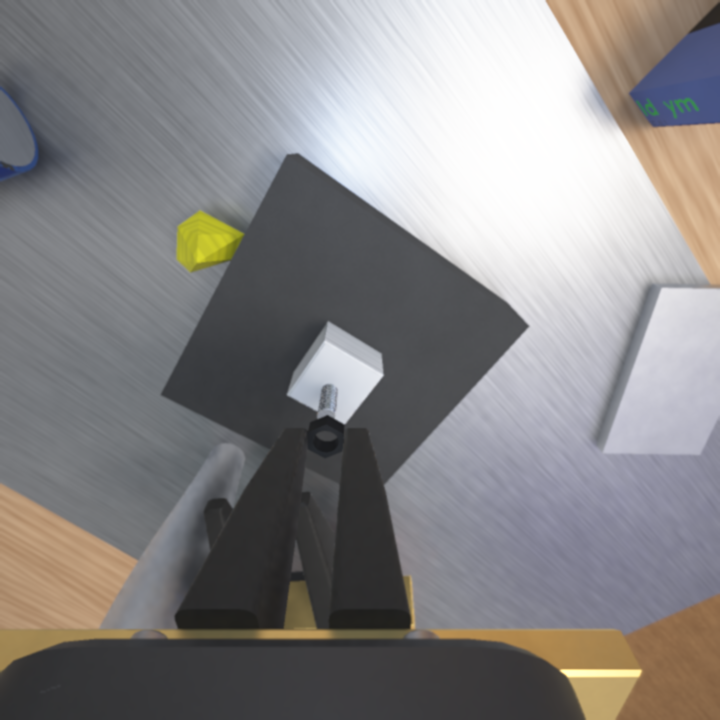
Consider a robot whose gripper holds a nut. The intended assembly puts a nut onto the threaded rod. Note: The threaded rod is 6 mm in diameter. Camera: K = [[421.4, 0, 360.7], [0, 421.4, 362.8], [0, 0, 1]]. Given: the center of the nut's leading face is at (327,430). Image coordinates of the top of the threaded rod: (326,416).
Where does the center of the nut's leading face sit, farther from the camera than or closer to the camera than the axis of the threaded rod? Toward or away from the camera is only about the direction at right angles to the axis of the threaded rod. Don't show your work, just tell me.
Closer

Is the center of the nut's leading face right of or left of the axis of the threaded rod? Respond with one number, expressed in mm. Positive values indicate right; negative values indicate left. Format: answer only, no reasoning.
1

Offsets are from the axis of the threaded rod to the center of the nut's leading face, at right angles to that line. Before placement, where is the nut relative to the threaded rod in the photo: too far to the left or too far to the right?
It's too far to the right.
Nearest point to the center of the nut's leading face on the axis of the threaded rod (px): (322,445)
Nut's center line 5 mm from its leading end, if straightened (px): (325,442)
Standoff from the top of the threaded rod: 14 mm
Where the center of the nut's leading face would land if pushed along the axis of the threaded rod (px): (330,403)

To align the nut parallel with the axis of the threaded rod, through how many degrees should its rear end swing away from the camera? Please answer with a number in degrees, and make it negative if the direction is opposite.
2

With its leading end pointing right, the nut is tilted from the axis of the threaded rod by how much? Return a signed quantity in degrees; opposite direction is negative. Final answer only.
0
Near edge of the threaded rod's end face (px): (327,409)
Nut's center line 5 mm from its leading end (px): (325,441)
